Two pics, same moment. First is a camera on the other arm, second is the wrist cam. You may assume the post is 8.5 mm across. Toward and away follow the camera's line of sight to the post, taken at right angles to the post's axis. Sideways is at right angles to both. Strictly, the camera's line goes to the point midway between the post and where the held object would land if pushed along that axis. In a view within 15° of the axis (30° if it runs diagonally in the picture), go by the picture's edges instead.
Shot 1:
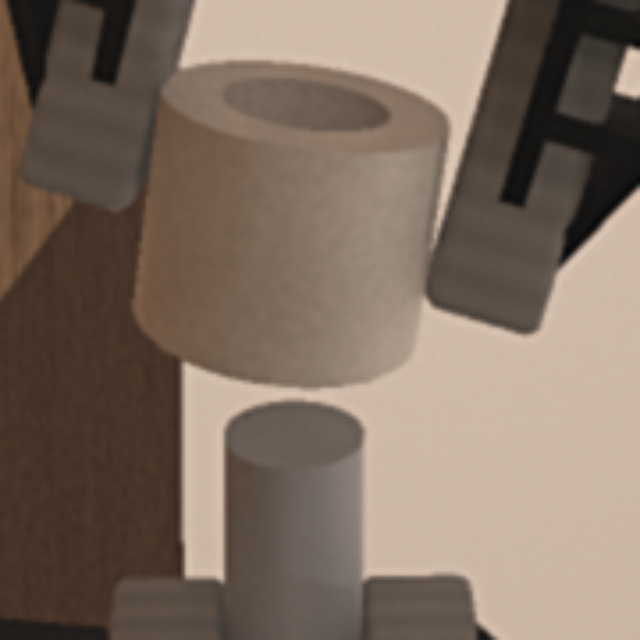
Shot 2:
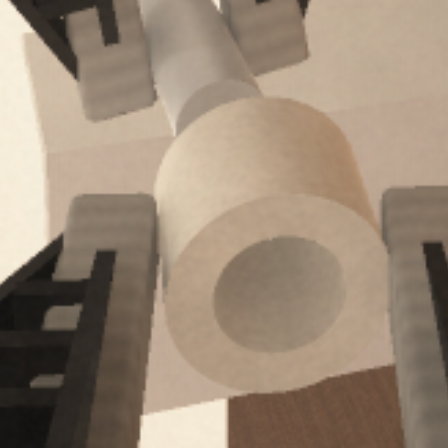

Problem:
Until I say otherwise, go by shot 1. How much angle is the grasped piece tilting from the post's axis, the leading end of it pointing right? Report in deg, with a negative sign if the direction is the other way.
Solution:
-7
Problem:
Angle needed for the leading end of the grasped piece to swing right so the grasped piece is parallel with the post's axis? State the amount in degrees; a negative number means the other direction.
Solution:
7
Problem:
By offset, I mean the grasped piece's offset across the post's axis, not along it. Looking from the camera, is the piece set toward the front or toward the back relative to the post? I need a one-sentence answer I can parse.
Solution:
It is set toward the back.
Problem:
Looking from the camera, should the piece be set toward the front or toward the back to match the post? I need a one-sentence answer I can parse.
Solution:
It should be set toward the front.
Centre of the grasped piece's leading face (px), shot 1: [275, 324]
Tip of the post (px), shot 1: [294, 433]
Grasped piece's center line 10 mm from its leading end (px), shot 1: [296, 169]
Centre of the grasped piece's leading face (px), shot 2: [256, 185]
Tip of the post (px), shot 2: [223, 123]
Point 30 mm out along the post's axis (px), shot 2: [322, 345]
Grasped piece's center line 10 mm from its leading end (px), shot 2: [272, 260]
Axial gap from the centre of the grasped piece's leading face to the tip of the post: 5.5 mm
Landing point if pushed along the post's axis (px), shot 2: [241, 152]
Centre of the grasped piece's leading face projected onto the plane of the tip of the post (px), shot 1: [275, 407]
